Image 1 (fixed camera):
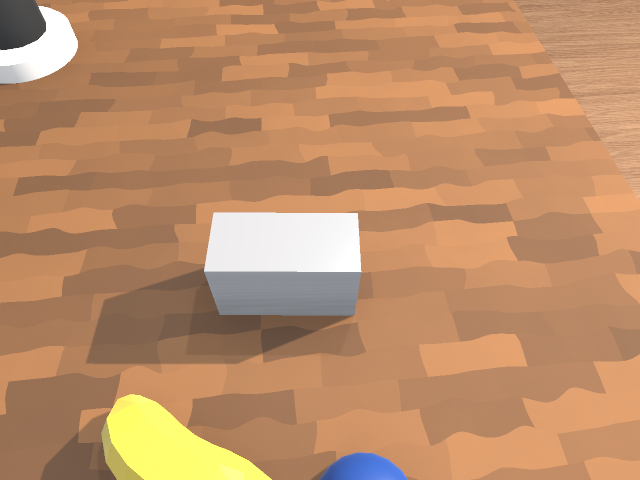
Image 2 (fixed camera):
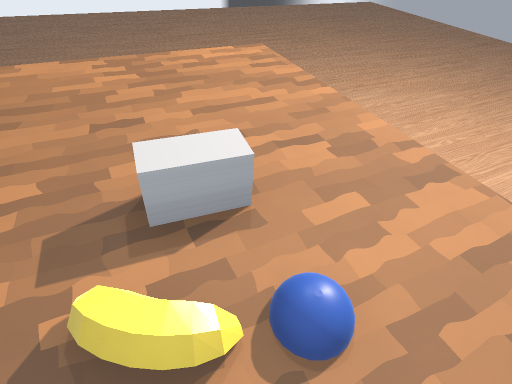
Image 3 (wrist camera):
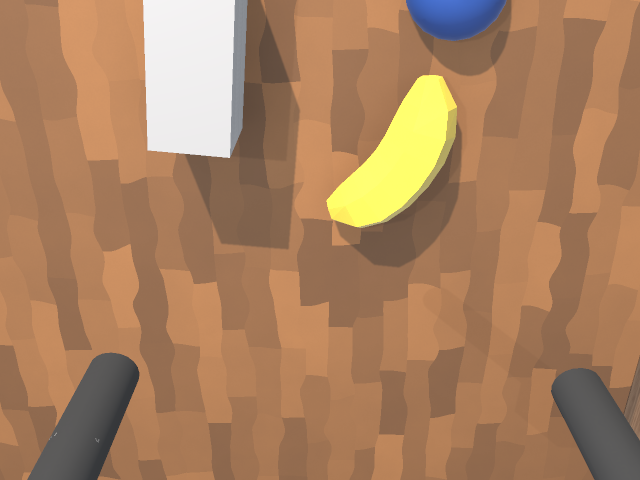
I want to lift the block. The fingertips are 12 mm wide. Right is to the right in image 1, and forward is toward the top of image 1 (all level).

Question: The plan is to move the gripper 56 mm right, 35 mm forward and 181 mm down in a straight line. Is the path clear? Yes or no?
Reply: No
